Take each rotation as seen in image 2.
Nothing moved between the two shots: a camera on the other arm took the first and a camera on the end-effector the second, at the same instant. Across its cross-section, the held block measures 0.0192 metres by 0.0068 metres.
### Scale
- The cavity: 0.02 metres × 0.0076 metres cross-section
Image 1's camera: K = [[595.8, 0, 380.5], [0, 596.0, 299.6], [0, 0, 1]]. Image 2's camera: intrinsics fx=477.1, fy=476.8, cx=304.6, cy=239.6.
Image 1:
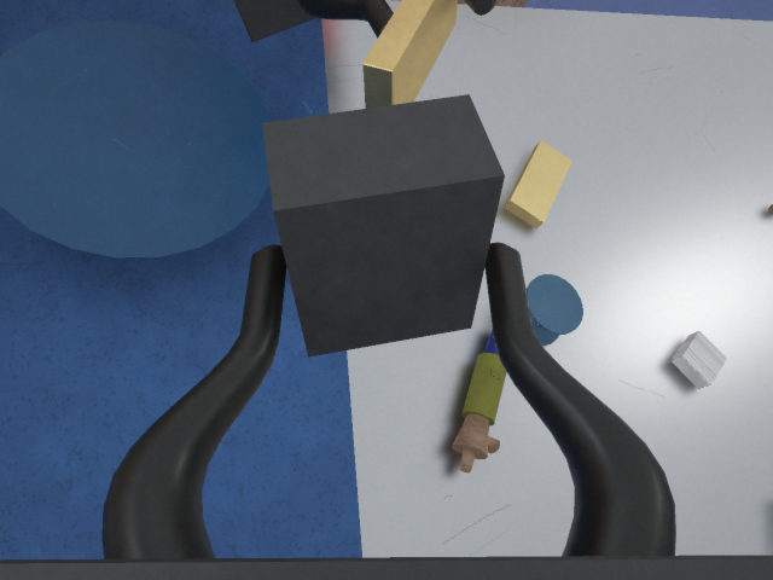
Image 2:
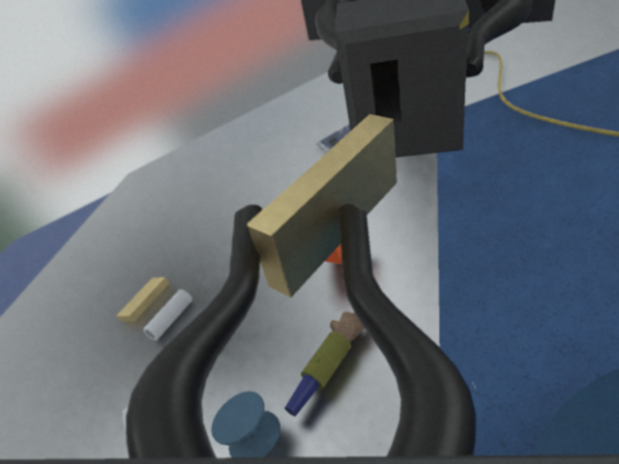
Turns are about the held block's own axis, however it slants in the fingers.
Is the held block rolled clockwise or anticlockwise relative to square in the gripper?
Anticlockwise
